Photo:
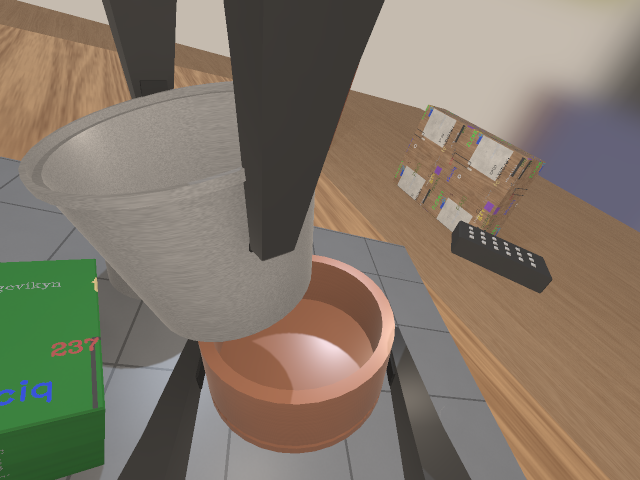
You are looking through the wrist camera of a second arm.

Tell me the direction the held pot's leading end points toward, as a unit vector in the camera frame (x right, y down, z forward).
[0.10, 0.78, 0.62]
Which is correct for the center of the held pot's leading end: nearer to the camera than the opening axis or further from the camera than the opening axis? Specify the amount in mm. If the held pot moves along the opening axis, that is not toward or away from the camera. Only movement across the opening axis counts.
further, 9 mm
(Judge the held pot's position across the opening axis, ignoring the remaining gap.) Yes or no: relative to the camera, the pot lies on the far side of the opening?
Yes
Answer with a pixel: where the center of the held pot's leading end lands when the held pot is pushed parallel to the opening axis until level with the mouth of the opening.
(237, 293)
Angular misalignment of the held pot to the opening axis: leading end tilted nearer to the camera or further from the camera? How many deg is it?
further, 1°
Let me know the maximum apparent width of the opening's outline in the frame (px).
172 px
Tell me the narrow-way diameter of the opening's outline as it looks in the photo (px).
129 px
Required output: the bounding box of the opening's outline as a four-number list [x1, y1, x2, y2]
[210, 260, 382, 389]
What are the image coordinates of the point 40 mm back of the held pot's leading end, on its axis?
(188, 141)
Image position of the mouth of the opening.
(297, 312)
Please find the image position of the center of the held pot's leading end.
(235, 277)
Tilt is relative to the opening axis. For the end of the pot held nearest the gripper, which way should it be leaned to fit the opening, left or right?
right
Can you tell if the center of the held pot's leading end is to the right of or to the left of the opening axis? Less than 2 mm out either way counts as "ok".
left
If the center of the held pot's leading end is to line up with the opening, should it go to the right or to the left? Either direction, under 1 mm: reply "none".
right
